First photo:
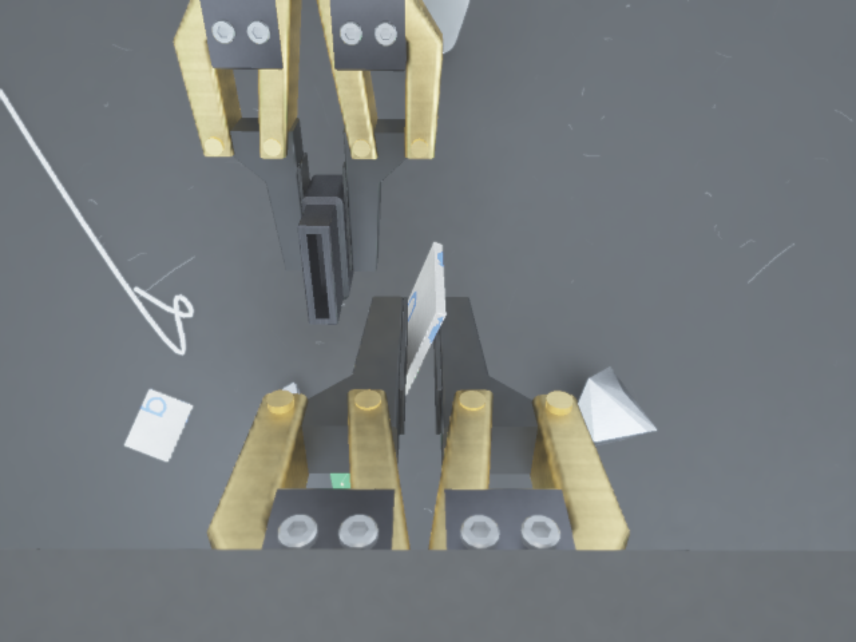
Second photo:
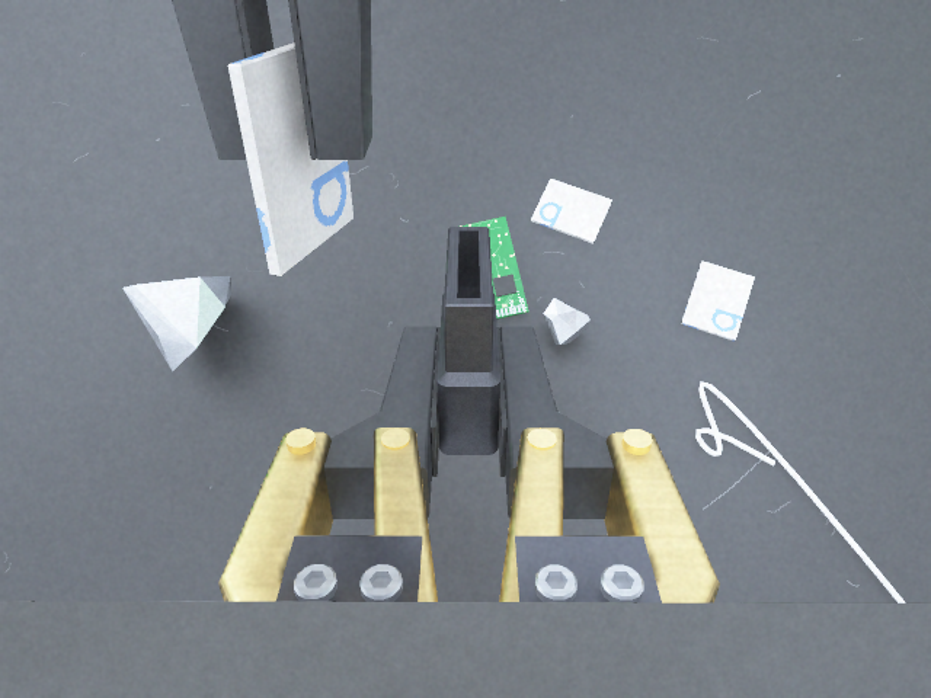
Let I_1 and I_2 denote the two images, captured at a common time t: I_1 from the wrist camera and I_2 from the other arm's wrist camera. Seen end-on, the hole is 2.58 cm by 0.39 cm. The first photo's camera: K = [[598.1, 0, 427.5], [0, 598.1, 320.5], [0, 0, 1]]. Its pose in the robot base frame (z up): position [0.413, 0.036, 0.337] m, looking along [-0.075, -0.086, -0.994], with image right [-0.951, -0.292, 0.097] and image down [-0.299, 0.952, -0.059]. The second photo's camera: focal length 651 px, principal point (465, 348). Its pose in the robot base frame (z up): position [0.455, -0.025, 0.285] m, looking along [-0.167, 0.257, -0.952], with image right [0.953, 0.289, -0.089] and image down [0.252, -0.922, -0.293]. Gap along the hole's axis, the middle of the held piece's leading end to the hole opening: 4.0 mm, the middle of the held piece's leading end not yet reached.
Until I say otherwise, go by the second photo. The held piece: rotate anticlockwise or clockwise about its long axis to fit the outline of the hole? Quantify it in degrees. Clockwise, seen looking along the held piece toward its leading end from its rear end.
Anticlockwise, 21°

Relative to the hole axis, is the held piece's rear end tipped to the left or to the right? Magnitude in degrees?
0°

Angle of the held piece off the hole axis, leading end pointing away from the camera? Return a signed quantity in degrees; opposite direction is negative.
0

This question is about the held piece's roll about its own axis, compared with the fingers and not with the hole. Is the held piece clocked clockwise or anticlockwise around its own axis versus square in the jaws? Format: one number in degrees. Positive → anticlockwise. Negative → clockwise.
-21
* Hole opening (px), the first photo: (318, 278)
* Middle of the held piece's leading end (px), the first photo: (420, 282)
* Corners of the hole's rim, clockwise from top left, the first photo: (306, 234), (321, 234), (329, 319), (315, 318)
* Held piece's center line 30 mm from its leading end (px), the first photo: (419, 351)
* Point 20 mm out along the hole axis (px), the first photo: (306, 320)
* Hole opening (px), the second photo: (468, 261)
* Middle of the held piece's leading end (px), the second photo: (315, 244)
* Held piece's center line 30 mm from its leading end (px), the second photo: (287, 62)
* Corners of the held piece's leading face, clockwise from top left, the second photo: (269, 274), (344, 217), (353, 219), (280, 277)
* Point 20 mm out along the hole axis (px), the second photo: (468, 151)
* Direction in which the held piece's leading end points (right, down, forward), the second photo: [0.00, 0.82, 0.58]
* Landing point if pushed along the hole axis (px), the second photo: (318, 265)
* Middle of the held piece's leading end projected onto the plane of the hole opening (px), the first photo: (420, 274)
